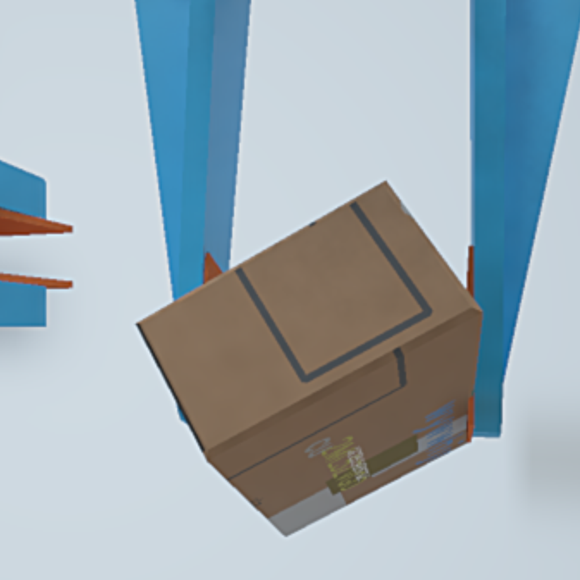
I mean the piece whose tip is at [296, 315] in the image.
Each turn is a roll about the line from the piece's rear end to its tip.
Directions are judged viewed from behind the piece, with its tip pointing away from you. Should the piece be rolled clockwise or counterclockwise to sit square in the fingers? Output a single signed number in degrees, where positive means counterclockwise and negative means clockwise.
32
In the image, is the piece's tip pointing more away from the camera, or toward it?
toward
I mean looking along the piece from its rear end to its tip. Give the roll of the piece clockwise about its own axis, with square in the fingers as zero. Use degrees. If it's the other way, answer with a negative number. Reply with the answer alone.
32
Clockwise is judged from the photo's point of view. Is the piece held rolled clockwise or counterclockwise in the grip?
counterclockwise
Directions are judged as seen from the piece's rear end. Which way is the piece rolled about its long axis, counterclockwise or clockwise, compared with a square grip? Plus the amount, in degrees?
clockwise, 32°
